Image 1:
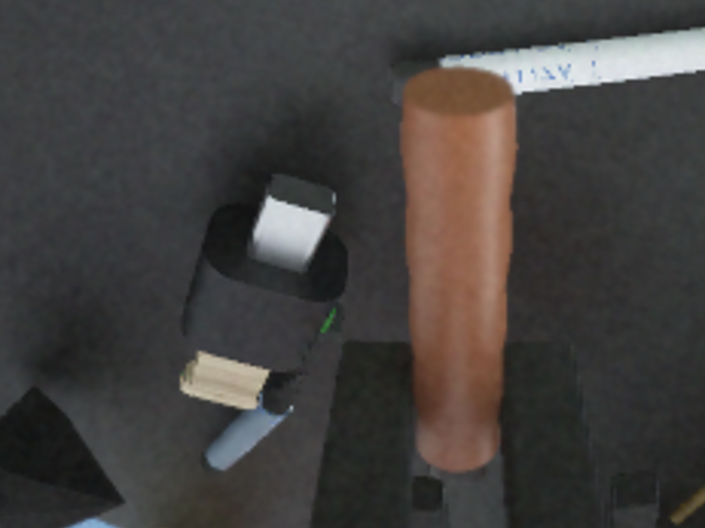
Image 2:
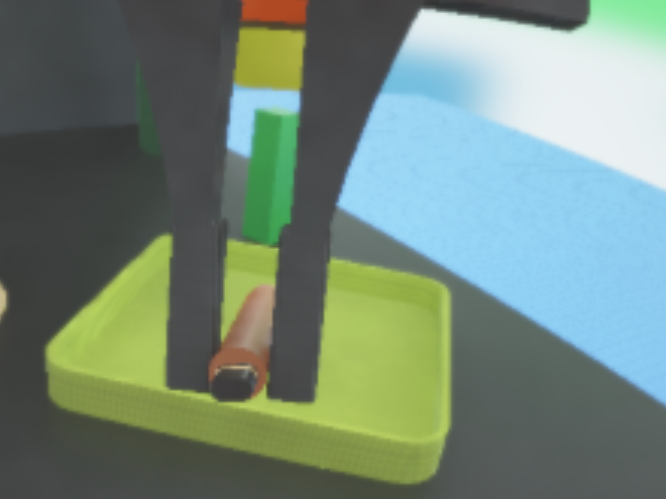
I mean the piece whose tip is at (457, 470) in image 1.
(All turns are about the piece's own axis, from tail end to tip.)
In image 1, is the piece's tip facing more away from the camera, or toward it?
Away
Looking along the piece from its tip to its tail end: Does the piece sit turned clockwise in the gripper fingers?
No
